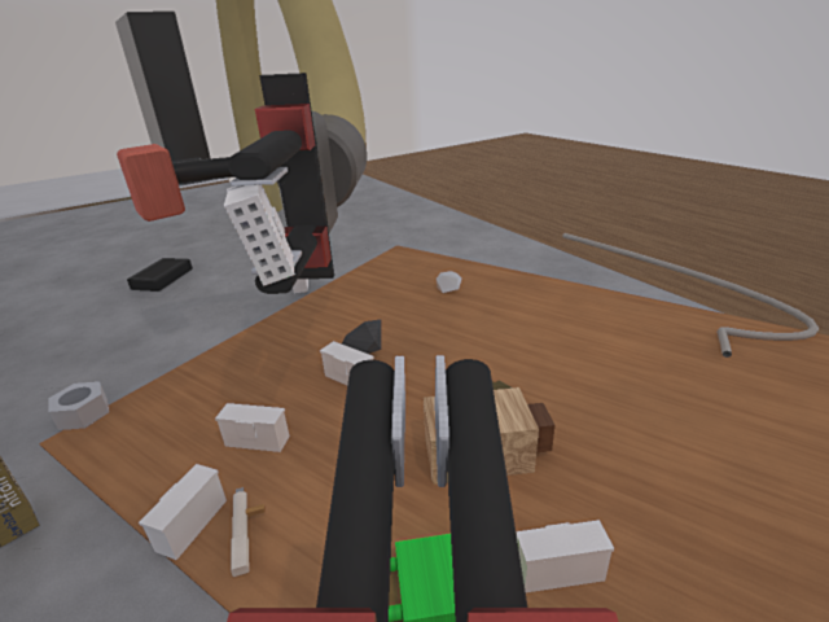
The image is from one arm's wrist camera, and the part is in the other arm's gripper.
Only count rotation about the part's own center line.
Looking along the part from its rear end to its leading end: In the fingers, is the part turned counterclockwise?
No
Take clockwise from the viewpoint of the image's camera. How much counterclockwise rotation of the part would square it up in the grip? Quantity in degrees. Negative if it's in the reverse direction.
-13
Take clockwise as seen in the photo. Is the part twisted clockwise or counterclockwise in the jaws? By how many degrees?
Counterclockwise, 13 degrees
